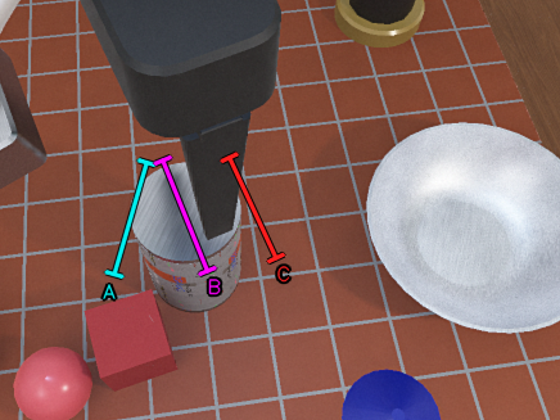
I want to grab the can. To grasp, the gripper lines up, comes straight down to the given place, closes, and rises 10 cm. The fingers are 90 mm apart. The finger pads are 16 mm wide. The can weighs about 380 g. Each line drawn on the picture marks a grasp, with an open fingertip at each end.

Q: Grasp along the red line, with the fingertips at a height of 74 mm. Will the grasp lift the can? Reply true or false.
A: false
